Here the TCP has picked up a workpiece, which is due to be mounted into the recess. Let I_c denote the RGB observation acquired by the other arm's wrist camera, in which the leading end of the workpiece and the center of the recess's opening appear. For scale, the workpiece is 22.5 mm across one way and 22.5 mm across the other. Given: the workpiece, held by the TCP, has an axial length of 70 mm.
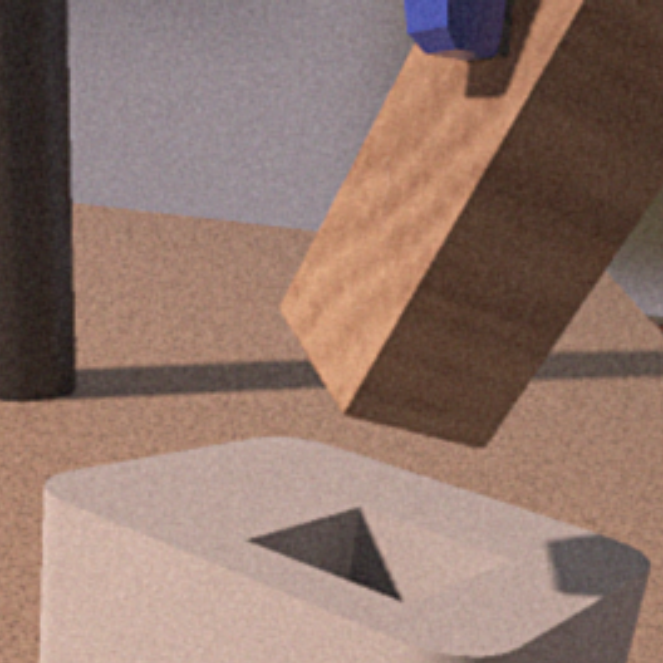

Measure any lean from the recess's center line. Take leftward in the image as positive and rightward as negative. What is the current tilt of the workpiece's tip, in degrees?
21°
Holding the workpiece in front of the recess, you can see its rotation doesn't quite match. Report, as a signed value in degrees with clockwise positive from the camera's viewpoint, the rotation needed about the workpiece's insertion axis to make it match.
-25 degrees
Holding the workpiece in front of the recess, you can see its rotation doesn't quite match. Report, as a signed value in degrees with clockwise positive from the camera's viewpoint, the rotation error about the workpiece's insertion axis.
+25 degrees
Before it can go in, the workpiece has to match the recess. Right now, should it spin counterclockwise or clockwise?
counterclockwise
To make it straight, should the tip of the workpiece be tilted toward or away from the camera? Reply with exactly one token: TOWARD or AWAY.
TOWARD
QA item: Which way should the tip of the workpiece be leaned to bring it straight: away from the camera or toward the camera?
The tip should be leaned 12° toward the camera.
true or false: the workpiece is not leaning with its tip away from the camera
false
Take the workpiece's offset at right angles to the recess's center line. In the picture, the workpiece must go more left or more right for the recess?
More right
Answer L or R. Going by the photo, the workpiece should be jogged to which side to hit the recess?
R
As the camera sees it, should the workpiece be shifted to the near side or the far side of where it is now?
the far side
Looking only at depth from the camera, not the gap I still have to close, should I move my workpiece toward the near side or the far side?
Toward the far side.
